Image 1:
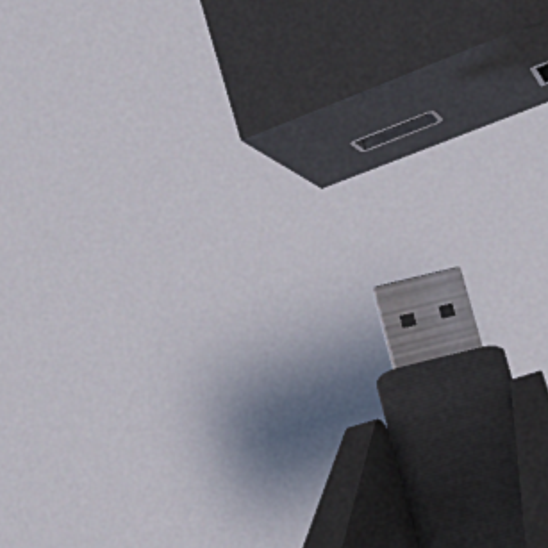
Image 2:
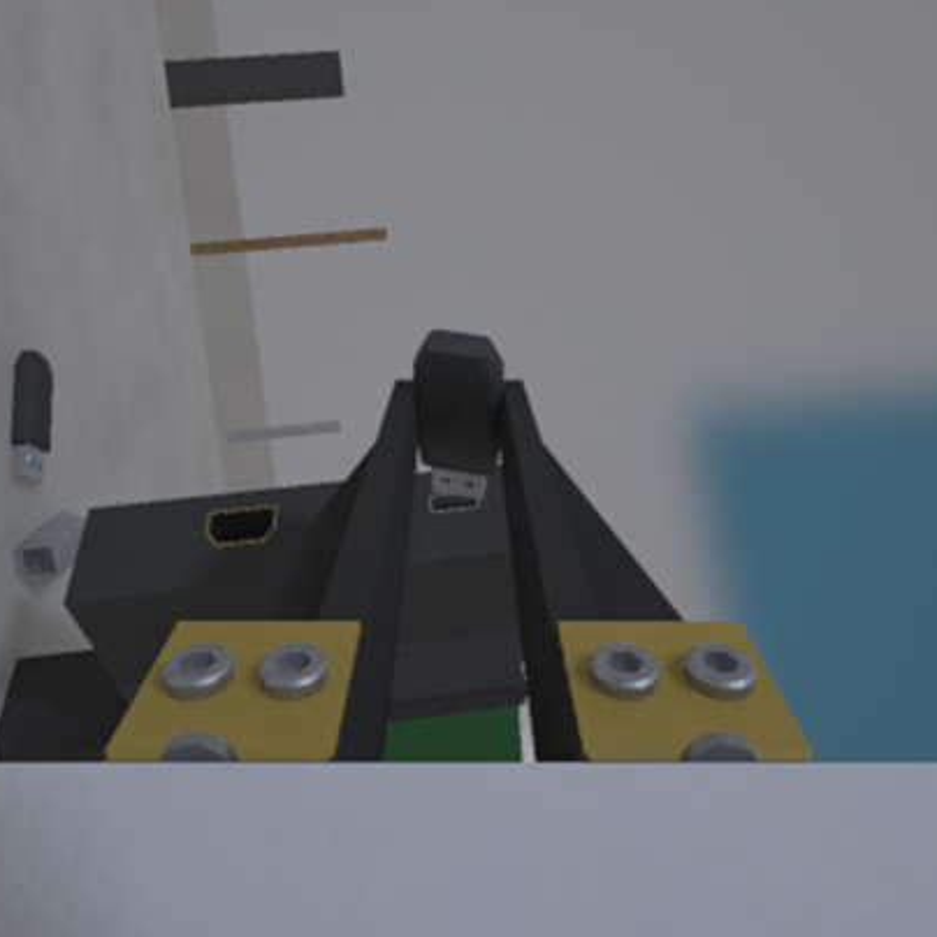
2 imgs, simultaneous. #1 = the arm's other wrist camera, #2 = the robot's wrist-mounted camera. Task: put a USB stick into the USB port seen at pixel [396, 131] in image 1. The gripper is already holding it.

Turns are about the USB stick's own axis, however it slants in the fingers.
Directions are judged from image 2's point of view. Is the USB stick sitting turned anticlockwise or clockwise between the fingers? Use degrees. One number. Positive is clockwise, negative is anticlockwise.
12
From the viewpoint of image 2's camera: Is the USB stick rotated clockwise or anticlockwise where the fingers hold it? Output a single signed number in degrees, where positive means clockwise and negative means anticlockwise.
12
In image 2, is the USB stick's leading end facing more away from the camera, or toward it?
Away
